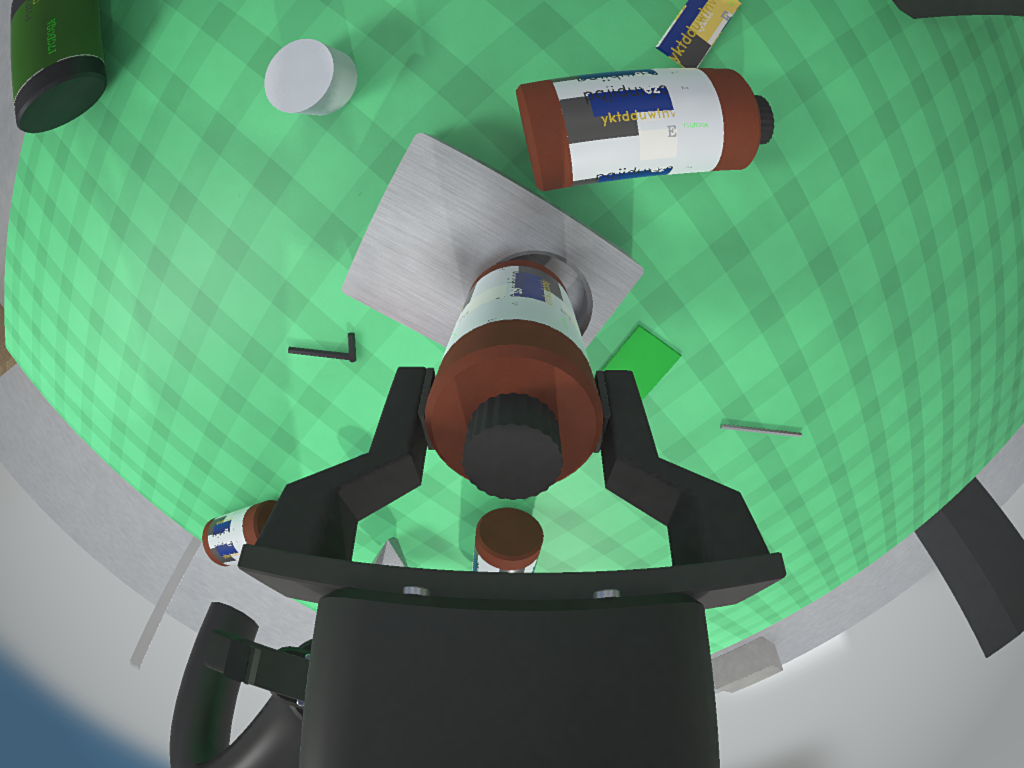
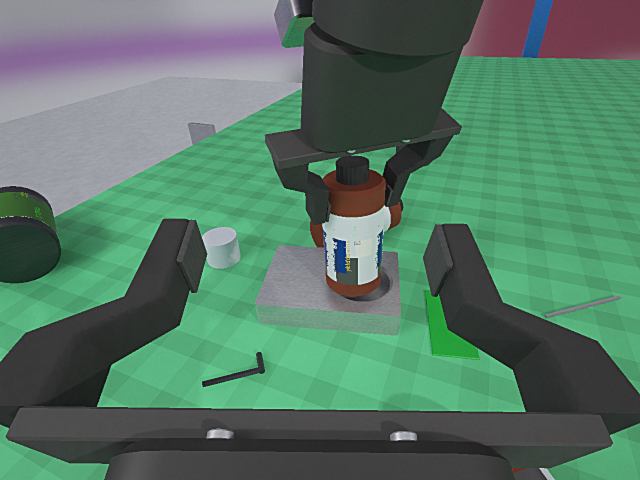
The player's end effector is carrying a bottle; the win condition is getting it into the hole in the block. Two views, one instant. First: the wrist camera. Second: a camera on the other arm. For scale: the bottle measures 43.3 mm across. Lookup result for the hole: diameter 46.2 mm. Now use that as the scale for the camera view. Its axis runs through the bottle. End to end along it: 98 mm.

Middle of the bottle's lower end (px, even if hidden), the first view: [518, 308]
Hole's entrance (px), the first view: [534, 307]
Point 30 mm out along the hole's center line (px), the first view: [537, 337]
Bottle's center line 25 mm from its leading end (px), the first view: [517, 331]
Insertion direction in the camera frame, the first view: [0.00, -0.53, 0.85]
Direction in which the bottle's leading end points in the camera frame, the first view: [0.01, -0.51, 0.86]
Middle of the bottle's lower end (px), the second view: [353, 279]
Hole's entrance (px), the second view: [361, 279]
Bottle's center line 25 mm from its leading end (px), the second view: [353, 253]
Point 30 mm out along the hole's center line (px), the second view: [362, 249]
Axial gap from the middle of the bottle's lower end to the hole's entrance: 2 mm
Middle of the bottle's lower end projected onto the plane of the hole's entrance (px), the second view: [353, 281]
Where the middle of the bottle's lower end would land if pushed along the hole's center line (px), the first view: [518, 306]

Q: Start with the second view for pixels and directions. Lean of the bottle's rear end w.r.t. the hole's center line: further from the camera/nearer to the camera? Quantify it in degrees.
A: 1.3° further

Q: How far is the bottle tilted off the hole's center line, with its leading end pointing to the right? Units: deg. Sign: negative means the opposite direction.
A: 1.4

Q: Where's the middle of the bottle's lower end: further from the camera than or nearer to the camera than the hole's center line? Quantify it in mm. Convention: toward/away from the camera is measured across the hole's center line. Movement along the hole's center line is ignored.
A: 3 mm nearer

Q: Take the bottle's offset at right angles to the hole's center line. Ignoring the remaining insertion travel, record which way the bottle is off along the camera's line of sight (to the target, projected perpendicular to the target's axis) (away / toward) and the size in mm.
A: Toward, 3 mm

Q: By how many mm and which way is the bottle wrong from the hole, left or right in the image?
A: 6 mm left

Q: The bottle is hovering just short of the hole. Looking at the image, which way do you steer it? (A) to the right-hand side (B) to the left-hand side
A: A

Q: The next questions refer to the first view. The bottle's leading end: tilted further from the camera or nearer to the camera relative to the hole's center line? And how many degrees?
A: 1.8° further

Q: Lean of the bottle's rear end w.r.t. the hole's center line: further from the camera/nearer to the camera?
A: Nearer
